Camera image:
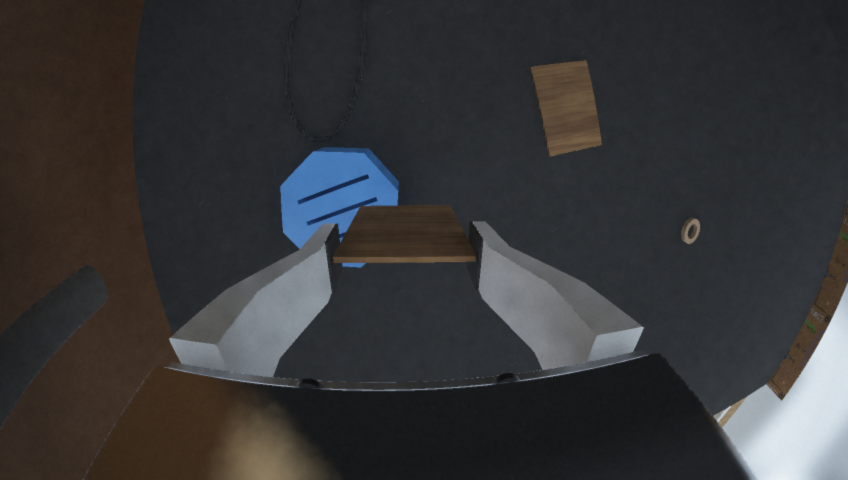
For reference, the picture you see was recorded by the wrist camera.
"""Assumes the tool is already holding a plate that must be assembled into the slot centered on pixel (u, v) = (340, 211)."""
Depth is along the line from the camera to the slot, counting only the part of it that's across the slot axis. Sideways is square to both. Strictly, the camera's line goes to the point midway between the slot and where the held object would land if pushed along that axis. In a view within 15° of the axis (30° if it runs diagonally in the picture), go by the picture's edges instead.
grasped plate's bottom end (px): (405, 207)
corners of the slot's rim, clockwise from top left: (306, 222), (376, 196), (377, 201), (307, 225)
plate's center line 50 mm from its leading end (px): (404, 236)
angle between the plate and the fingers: 1°
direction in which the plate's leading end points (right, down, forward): [-0.06, -0.37, 0.93]
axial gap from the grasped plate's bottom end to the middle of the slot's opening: 27.7 mm
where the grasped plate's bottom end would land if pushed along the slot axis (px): (405, 196)
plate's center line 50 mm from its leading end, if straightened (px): (406, 238)

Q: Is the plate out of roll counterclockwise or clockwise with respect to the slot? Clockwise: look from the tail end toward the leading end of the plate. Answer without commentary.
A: clockwise

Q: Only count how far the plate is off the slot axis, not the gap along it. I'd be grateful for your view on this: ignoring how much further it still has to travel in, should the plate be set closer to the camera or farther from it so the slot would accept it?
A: farther

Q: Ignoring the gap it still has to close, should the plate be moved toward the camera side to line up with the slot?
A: No

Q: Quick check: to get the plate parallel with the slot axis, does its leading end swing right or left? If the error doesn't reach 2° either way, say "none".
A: none

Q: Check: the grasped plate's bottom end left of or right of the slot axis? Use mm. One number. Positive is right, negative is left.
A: 38.0

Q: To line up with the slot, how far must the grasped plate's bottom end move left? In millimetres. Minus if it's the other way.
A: 38.0
